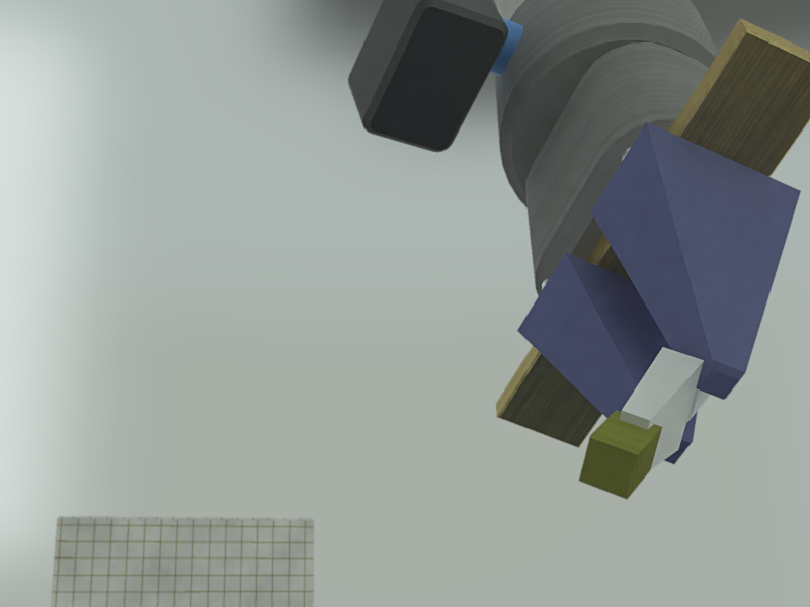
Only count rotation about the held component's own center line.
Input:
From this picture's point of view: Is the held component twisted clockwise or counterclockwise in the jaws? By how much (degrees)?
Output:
Counterclockwise, 19°

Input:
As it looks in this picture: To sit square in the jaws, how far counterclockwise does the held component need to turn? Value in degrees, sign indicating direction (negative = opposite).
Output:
-19
